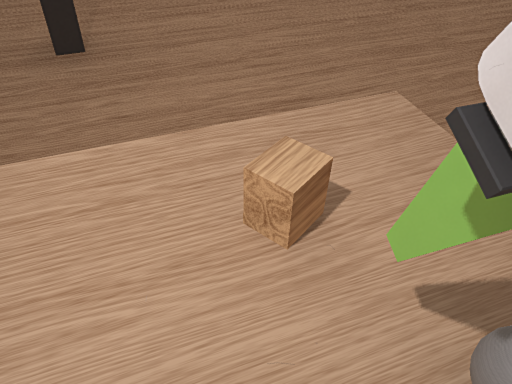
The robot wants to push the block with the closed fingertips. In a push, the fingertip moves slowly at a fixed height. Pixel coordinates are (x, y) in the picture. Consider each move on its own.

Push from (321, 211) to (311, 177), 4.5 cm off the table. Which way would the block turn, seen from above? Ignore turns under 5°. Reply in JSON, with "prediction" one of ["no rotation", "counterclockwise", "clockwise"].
{"prediction": "counterclockwise"}

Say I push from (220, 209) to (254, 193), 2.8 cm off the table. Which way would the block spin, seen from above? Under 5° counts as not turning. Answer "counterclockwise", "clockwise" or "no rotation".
clockwise

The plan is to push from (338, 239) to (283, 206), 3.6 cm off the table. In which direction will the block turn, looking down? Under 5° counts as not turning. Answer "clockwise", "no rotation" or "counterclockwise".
clockwise

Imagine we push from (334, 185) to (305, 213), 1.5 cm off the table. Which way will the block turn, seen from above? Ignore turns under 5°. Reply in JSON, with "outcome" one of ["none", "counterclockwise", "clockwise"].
{"outcome": "clockwise"}

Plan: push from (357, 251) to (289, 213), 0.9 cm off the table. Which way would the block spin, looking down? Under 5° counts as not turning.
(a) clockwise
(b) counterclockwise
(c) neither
c
